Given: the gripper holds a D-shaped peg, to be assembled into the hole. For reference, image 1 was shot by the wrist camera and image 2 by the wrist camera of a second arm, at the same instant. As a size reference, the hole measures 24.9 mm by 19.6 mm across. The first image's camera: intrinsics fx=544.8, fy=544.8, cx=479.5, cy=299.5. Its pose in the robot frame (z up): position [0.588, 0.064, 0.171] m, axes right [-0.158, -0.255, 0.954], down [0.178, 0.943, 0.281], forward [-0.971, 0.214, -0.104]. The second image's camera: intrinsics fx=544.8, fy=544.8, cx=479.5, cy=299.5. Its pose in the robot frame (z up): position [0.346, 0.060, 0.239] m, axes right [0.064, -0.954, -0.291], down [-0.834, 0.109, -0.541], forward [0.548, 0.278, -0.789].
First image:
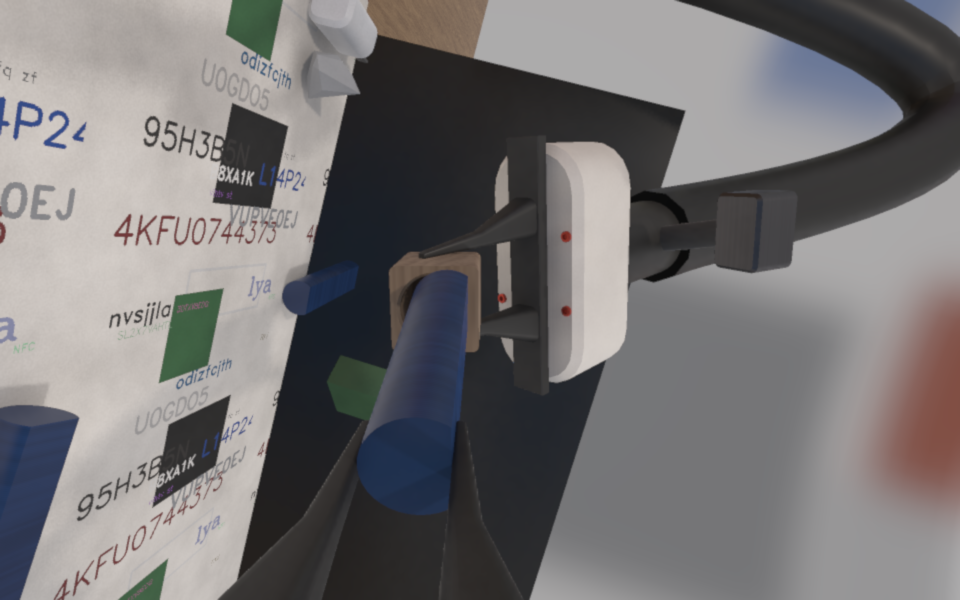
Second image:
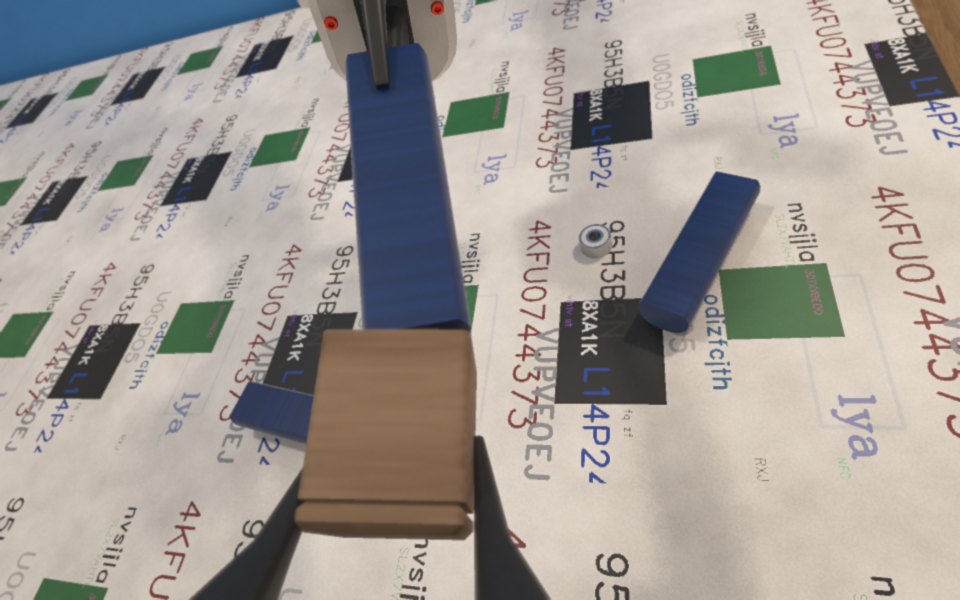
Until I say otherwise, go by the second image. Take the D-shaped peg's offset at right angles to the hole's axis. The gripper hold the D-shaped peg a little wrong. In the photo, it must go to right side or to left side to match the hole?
Left side

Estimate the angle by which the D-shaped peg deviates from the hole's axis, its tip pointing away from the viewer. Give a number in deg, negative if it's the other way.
-2

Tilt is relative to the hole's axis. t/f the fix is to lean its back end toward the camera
true

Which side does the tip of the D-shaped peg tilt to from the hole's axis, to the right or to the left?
Right

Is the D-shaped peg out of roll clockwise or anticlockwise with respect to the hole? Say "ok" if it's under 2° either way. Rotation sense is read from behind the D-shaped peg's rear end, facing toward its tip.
ok

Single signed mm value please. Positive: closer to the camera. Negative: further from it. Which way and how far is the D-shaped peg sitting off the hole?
5.4

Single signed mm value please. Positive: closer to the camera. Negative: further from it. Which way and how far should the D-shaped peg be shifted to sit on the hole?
-5.4
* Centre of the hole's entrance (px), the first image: (434, 309)
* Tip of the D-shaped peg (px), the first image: (447, 302)
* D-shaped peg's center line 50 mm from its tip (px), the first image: (434, 376)
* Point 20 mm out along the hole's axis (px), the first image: (428, 324)
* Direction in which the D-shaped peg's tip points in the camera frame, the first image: [0.02, -0.38, 0.92]
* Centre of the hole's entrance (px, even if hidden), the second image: (407, 355)
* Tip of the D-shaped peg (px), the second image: (418, 338)
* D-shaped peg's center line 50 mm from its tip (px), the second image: (398, 165)
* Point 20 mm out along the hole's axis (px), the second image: (413, 278)
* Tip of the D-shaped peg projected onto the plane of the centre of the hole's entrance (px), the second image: (417, 347)
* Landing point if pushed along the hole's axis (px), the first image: (448, 301)
